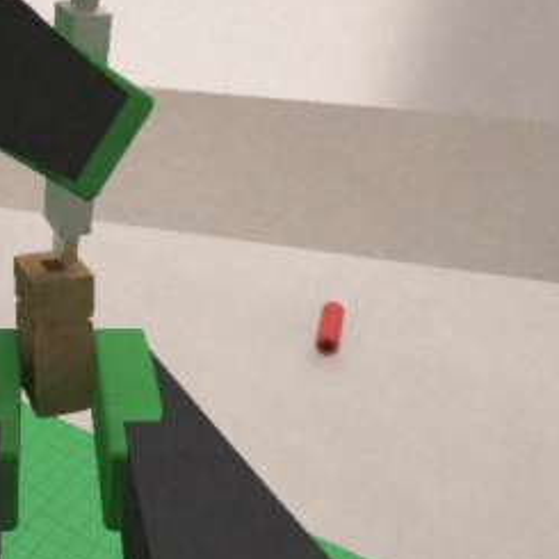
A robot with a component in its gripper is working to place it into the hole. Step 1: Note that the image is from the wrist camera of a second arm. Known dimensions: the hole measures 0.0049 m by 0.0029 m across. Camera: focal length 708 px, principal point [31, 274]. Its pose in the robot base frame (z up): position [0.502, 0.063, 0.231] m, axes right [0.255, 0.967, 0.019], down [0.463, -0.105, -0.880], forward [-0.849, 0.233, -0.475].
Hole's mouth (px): [52, 265]
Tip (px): [64, 256]
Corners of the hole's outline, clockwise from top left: [38, 260], [56, 258], [66, 269], [47, 272]
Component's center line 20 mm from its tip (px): [73, 134]
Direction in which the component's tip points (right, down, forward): [-0.03, 0.80, 0.60]
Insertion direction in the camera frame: [0.03, 0.92, 0.39]
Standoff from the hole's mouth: 1.1 mm
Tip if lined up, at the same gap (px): [52, 258]
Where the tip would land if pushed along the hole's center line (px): [64, 263]
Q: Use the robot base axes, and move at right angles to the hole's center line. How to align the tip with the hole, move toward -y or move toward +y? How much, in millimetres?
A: 1.9 mm -y
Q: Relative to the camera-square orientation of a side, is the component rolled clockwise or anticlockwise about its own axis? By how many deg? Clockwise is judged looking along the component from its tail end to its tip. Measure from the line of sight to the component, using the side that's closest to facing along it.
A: Can't tell exactly from this view: probably between 4° clockwise and 33° anticlockwise. A closer look or another angle would help.
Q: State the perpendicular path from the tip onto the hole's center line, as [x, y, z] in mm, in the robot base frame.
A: [0.0, -1.9, 0.0]
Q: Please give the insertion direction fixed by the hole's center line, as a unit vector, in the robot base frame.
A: [0.10, 0.02, -0.99]
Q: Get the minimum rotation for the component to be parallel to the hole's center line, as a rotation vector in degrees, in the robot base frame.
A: [0, -14, 0]
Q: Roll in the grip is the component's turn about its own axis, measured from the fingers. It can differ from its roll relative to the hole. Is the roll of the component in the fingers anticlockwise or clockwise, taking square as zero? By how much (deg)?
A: Hard to tell from this view: probably between 15° clockwise and 23° anticlockwise. I'd look again from closer, or from another side.
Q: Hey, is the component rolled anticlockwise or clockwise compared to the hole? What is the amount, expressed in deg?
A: Unclear from this view: somewhere between 5° clockwise and 32° anticlockwise. I'd look again from closer, or from another side.
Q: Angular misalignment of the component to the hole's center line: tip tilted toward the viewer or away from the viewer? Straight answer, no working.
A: Away
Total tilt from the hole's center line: 14°
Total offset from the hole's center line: 1.9 mm
